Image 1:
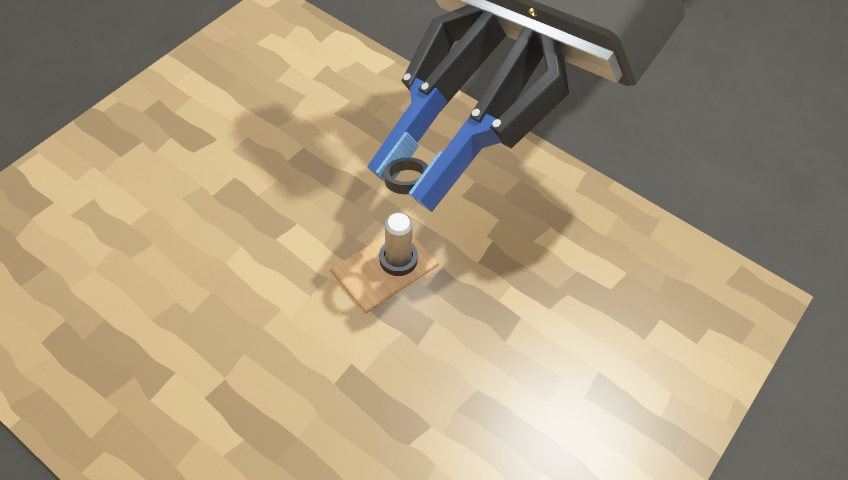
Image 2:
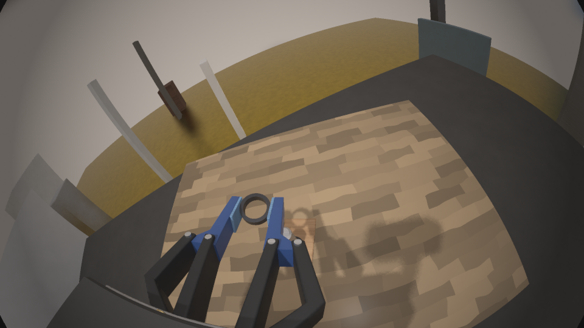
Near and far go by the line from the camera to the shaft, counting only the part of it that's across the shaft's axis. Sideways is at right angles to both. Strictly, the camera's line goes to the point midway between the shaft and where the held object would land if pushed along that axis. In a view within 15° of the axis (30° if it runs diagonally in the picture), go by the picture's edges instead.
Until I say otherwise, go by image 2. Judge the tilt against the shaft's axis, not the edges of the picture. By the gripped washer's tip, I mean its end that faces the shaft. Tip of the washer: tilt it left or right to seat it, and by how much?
Right by 6°
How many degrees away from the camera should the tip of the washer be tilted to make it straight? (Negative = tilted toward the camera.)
-14°
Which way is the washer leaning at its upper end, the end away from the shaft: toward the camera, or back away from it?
Toward the camera
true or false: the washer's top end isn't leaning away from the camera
true
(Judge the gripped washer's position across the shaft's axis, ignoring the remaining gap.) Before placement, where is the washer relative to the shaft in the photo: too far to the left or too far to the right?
It's too far to the left.
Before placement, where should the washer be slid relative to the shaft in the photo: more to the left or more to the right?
It should be slid more to the right.
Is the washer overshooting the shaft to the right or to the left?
left
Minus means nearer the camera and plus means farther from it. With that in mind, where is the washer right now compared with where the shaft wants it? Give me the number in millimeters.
+4.3 mm
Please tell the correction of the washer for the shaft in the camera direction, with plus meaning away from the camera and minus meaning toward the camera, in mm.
-4.3 mm
